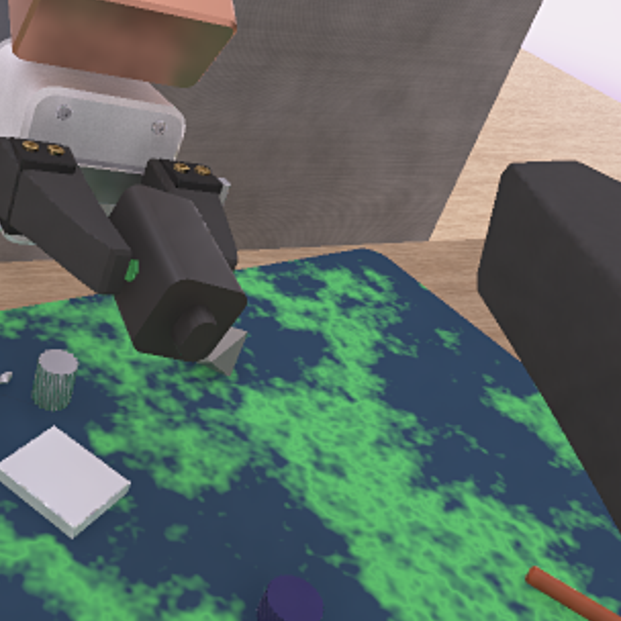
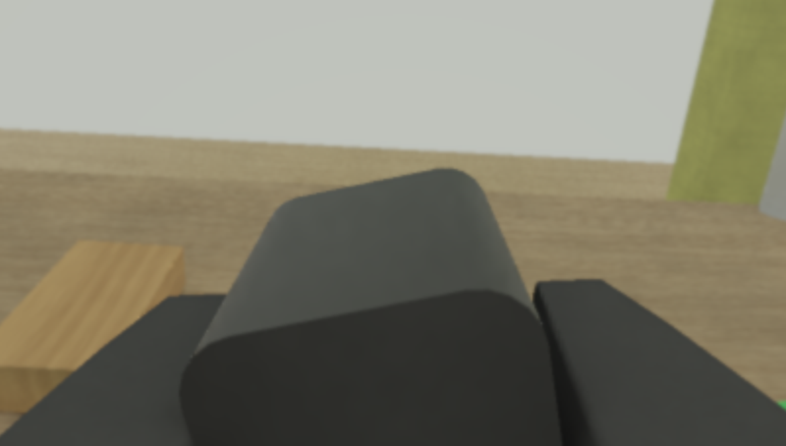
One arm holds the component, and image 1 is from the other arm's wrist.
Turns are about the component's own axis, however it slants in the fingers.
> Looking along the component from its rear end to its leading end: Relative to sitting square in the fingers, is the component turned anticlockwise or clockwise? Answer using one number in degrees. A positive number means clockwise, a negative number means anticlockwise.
-10
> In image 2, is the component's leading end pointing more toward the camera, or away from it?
Away
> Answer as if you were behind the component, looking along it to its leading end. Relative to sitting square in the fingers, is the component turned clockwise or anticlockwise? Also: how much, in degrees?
Anticlockwise, 10°
